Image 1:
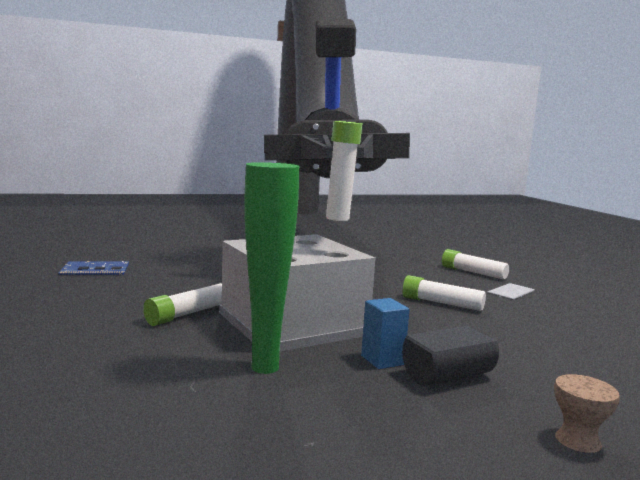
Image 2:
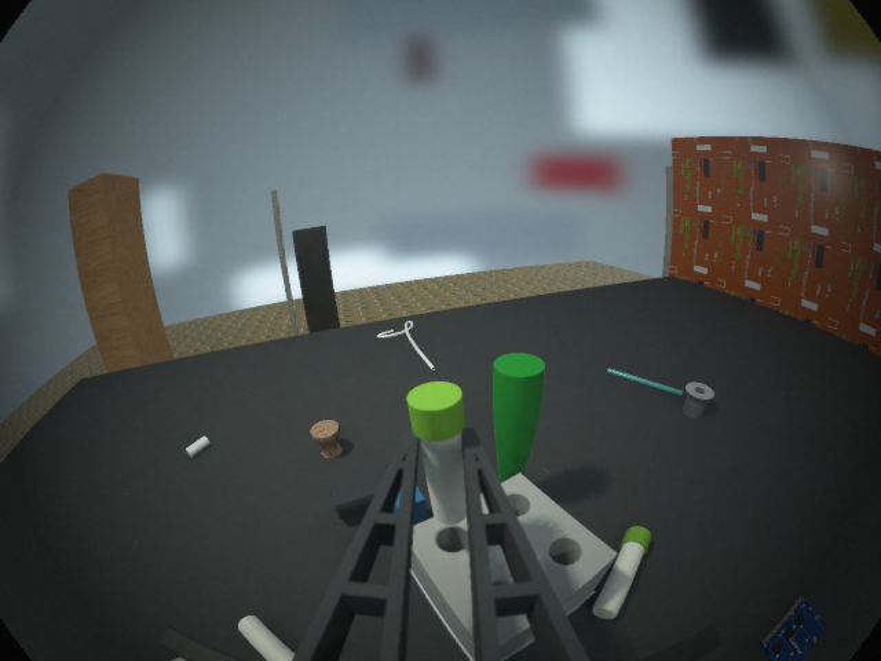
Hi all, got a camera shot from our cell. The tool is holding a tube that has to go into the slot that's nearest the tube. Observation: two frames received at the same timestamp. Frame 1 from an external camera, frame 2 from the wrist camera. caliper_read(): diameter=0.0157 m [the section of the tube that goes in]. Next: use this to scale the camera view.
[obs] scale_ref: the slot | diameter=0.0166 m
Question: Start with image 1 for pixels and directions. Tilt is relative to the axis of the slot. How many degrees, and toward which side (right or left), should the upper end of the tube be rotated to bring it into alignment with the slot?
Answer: 3° to the left
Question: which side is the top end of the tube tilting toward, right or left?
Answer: right
